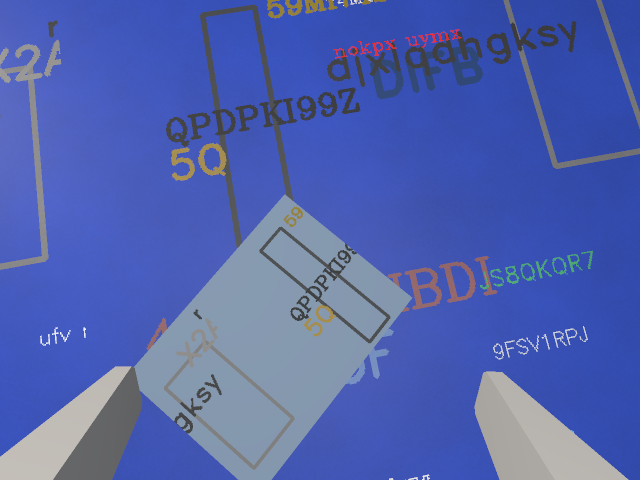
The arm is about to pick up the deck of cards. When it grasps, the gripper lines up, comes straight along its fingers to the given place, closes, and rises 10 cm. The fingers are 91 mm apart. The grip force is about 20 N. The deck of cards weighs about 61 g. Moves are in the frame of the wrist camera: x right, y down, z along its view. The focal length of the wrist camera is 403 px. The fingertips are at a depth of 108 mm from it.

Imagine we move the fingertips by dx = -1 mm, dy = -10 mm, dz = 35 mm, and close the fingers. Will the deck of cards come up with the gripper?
No

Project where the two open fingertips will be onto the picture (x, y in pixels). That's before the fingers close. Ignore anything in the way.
(179, 321) and (437, 325)
